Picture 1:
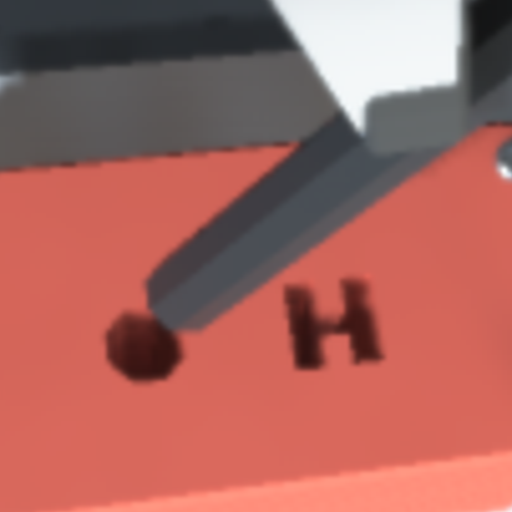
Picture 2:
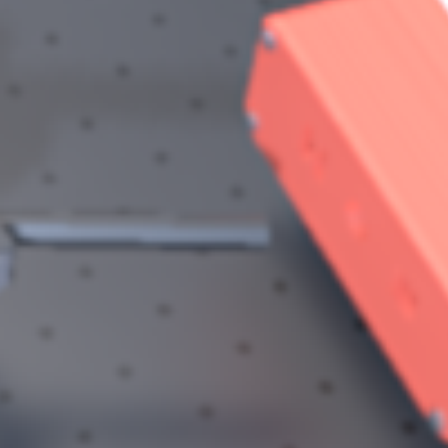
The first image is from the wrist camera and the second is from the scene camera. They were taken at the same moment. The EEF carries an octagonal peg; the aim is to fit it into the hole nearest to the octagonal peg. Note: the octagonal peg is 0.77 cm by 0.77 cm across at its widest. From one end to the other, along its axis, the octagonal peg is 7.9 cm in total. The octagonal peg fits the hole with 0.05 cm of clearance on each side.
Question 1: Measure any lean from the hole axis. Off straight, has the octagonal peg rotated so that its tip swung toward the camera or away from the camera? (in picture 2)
Toward the camera
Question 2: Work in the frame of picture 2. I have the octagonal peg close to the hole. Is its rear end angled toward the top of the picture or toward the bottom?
Top
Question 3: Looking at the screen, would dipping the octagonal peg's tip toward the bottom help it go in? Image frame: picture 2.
No
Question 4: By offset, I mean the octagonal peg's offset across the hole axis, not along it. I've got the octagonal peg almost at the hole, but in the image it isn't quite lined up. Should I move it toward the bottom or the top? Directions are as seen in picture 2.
bottom
